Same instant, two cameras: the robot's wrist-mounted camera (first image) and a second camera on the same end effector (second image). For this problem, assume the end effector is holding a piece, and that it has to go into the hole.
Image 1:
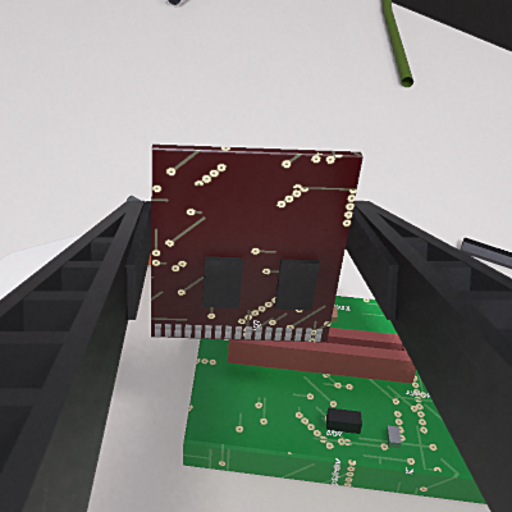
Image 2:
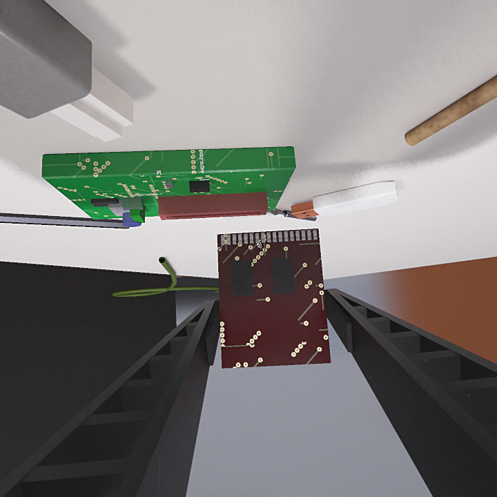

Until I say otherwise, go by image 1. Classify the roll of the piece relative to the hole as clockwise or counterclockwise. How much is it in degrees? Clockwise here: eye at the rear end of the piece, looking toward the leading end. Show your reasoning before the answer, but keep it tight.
Across its leading end, its midline runs from (151, 334) to (326, 339)
Matched to the hole, that would run from (152, 326) to (327, 348)
So it's rolled about 7° counterclockwise
Answer: counterclockwise, 7 deg

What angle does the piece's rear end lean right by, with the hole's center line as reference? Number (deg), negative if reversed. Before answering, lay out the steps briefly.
Leading end at (238, 337)
30 mm back along its center line: (250, 220)
If it were straight, that would be at (246, 220)
The difference has a component of 4.3 px right
At about 5.6 px/mm, that's 4.3 / 5.6 = 0.8 mm
Its rear end leans asin(0.8 / 30) = 2° that way, so its leading end points left
Answer: 2

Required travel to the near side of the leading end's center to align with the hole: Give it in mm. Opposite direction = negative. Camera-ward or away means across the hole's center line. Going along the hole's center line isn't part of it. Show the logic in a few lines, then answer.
Image 1: leading end at (238, 337), hole at (321, 338)
Image 2: leading end at (267, 231), hole at (214, 214)
Let g be the gap along the axis, d the offset away from image 1's camera, and s the offset to the right in image 1
s ≈ -17.3 mm
In image 1 it looks -3.2 mm out along the axis: 0.68 g + 0.74 d + 0.06 s = -3.2
In image 2 it looks 6.8 mm out along the axis: 0.96 g + 0.29 d - 0.02 s = 6.8
Solving: g = 10.5 mm, d = -12.6 mm
Answer: -12.6
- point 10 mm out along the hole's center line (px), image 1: (326, 306)
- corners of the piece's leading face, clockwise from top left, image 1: (151, 331), (325, 336), (326, 343), (150, 337)
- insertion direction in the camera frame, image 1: [-0.02, 0.87, 0.50]
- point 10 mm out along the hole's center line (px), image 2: (215, 240)
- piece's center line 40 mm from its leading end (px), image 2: (275, 349)
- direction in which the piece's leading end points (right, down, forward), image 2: [-0.05, -0.98, 0.19]
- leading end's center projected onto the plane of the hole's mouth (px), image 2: (264, 202)
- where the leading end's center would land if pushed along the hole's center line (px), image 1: (236, 372)

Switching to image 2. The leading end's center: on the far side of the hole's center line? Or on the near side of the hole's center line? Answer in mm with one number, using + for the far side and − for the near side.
-10.0

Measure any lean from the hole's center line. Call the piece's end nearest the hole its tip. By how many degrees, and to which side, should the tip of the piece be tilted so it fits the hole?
2° to the left

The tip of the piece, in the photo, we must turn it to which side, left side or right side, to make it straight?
left
